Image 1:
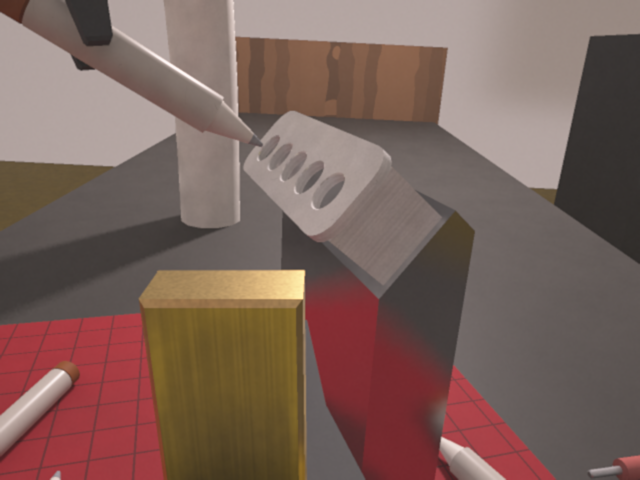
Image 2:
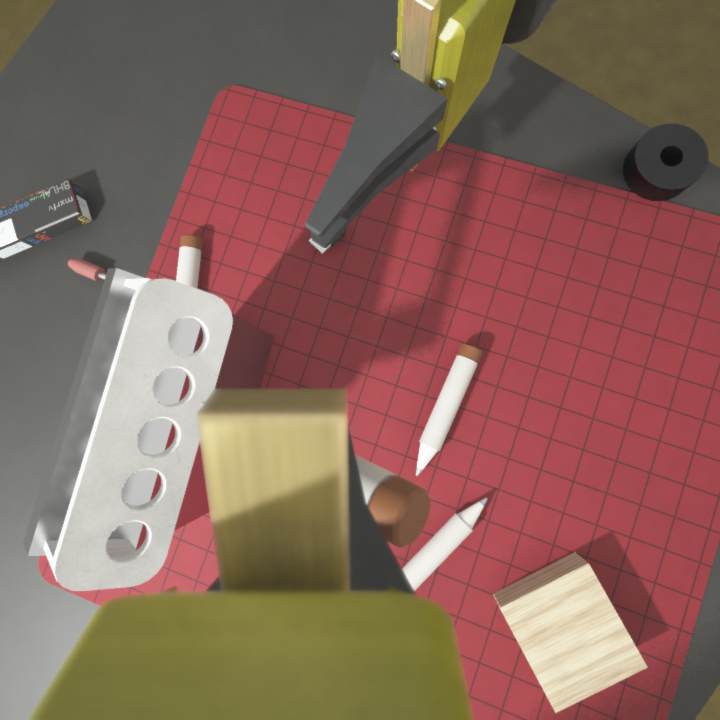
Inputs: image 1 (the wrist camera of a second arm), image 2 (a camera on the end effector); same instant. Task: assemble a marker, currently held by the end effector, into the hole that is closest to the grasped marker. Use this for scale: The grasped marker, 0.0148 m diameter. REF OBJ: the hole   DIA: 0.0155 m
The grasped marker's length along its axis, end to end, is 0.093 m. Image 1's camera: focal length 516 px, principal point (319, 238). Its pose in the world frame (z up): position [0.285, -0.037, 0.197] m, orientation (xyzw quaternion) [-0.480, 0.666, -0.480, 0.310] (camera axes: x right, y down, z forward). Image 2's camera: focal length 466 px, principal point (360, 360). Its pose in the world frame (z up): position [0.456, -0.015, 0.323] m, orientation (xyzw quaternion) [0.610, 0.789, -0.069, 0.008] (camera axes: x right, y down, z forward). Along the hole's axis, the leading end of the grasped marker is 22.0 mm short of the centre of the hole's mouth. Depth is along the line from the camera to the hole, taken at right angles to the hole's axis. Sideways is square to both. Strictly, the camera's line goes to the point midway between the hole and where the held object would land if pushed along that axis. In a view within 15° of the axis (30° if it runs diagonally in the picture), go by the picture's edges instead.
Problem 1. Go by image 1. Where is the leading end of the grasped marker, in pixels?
(262, 145)
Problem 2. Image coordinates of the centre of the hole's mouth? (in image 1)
(308, 177)
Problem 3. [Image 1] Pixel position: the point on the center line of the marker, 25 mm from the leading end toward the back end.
(203, 108)
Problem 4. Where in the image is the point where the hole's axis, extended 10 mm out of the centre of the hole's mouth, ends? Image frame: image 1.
(290, 161)
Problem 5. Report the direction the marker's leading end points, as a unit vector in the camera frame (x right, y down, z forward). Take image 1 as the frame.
[0.80, 0.45, 0.40]
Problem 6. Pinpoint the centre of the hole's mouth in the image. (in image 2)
(174, 387)
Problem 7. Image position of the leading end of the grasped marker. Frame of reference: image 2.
(202, 403)
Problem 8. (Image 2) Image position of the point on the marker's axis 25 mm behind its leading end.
(244, 426)
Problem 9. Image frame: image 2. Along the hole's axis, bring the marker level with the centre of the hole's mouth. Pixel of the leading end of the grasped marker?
(179, 393)
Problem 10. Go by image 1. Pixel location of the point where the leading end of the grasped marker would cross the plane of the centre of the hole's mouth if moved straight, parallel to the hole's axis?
(303, 181)
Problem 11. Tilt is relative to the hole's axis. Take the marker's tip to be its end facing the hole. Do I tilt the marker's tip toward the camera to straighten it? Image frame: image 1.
No.
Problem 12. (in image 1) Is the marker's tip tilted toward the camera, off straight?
Yes.
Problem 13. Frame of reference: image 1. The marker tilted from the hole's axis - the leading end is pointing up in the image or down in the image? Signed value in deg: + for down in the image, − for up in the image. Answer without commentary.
-9
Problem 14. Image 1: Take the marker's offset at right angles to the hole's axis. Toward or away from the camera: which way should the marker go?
Toward the camera
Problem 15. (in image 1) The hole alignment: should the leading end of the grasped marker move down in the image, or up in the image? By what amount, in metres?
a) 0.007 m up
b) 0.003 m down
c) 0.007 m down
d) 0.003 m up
d
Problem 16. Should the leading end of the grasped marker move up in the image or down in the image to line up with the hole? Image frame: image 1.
Up
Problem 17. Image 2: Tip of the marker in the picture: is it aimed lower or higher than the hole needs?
higher
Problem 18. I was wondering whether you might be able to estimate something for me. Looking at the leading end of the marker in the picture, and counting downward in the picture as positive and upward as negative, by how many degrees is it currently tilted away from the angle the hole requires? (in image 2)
-3°
